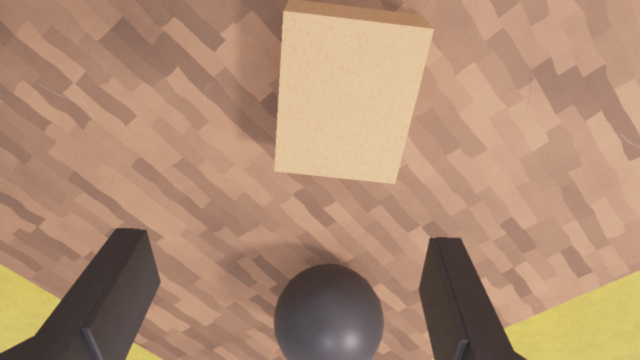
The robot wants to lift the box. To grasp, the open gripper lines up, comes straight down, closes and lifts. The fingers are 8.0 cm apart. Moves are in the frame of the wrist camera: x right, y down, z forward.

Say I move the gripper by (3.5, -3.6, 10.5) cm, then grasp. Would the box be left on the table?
Yes.
